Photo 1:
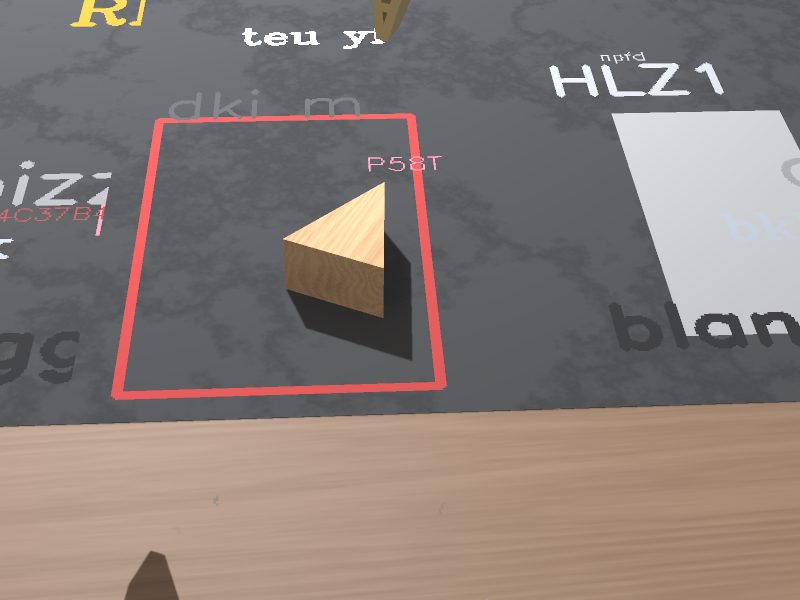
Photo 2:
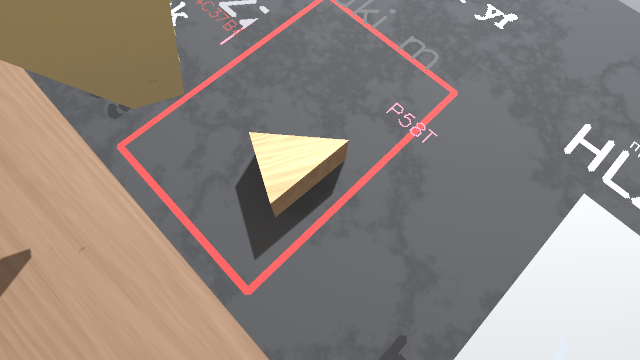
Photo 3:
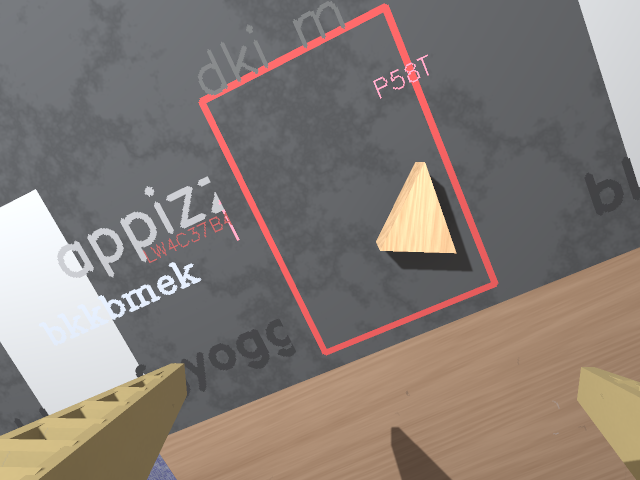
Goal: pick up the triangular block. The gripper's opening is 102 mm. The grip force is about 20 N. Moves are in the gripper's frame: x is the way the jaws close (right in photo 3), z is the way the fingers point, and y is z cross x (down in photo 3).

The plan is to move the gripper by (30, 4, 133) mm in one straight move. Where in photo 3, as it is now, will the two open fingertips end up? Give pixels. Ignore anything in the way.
(320, 265) and (493, 264)

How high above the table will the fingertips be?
-16 mm

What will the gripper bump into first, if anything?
The table

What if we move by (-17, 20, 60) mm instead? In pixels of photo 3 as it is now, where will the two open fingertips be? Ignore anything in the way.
(203, 345) and (444, 346)

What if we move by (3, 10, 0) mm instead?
(200, 413) and (587, 419)

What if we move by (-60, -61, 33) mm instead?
(26, 151) and (339, 145)

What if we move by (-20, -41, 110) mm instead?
(221, 193) and (417, 190)

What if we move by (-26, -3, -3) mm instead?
(81, 374) and (478, 378)

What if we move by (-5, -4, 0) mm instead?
(167, 365) and (562, 368)

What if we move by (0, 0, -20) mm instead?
(150, 428) and (637, 437)
